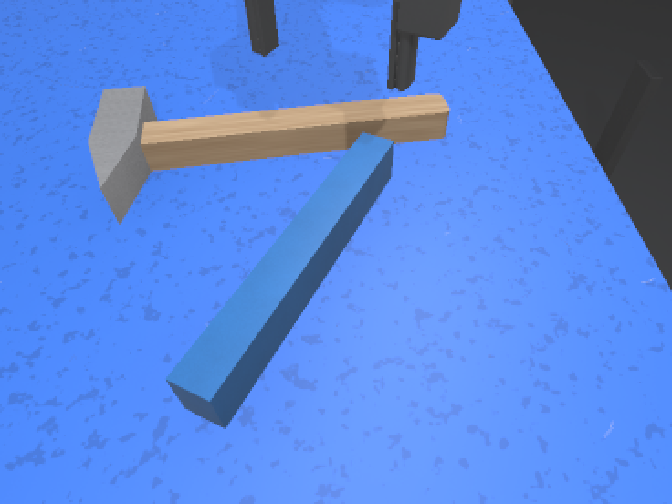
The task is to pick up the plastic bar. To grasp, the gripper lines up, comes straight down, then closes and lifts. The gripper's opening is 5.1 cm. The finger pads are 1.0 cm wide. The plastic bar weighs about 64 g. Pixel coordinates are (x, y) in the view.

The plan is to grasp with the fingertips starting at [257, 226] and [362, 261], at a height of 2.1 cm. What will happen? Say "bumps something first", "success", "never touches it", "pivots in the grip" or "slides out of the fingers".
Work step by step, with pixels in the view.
Way in: clear.
The fingers overlap it by 0.3 cm from their tips.
Width at the pads: 1.7 cm
Once gripped, the pads press on it head-on.
Weight: about 64 g
Center of mass: [306, 252], 0.2 cm horizontally from the middle of where it's gripped
The pads can hold that.
Answer: success
